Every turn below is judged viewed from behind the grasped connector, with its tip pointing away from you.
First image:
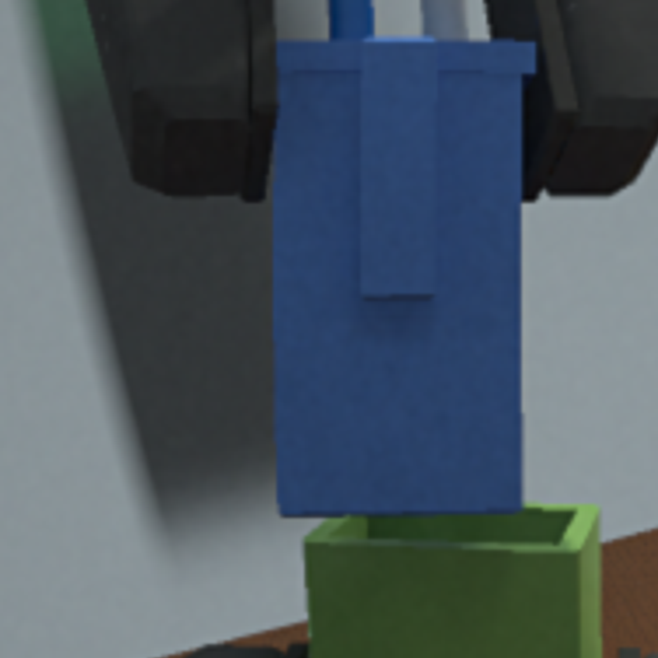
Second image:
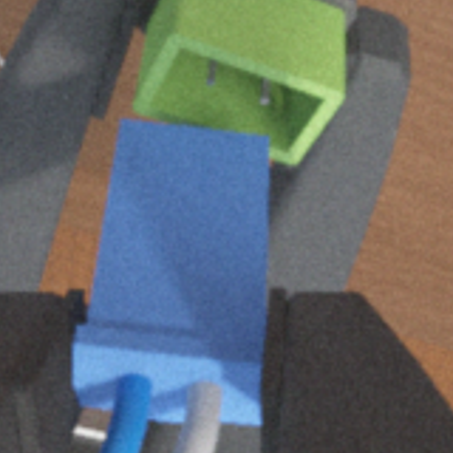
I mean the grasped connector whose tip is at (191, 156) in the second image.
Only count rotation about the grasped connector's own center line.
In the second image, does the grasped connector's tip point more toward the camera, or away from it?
away

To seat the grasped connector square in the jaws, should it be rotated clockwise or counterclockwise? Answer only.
counterclockwise
